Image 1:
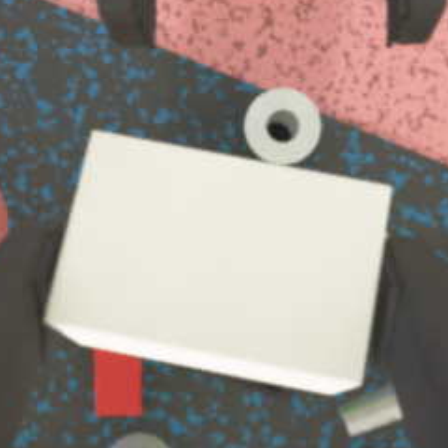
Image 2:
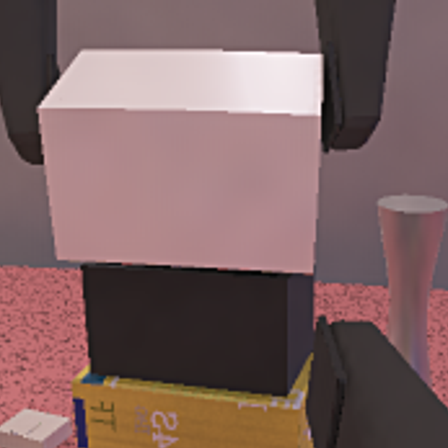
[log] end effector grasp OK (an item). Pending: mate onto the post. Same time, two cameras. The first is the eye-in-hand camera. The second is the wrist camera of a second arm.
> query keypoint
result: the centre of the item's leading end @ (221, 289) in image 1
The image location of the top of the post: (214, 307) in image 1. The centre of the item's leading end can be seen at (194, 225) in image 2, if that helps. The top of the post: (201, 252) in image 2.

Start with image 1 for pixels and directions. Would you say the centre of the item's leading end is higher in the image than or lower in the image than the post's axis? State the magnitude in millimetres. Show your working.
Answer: Leading end at (221, 289), post at (214, 307)
Gap along the axis ≈ 6.0 mm
Pushed straight on, it lands at (221, 286)
Its miss has a component of 20.6 px up in the image
Scale that way ≈ 5.83 px/mm
Offset = 20.6 / 5.83 = 3.5 mm
Answer: Higher, 3.5 mm
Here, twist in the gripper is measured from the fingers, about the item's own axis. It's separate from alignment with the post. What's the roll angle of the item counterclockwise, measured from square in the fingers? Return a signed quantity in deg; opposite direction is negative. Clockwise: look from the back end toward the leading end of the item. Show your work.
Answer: Across its leading end, its midline runs from (100, 265) to (344, 313)
Square in the fingers, that would run from (97, 287) to (345, 291)
So it's rolled about 10° clockwise
Answer: -10
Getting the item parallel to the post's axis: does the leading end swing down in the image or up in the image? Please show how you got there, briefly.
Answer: Leading end at (221, 289)
20 mm back along its center line: (221, 263)
If it were straight, that would be at (221, 300)
The difference has a component of 37.2 px up in the image
At about 7.28 px/mm, that's 37.2 / 7.28 = 5.1 mm
Its back end leans asin(5.1 / 20) = 15° that way, so its leading end points down in the image
Answer: Up
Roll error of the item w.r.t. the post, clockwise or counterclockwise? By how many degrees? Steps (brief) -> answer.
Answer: Across its leading end, its midline runs from (100, 265) to (344, 313)
Matched to the post, that would run from (107, 244) to (338, 335)
So it's rolled about 11° counterclockwise
Answer: Counterclockwise, 11°
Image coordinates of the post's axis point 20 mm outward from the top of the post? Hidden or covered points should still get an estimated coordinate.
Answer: (213, 321)
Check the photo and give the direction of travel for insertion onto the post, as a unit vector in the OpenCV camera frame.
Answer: [0.00, -0.02, 1.00]
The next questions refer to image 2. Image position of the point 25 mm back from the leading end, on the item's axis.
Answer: (189, 86)
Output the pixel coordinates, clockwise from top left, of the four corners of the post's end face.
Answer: (80, 265), (130, 231), (315, 242), (287, 280)
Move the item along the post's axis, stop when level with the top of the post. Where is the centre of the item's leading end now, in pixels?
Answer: (195, 259)
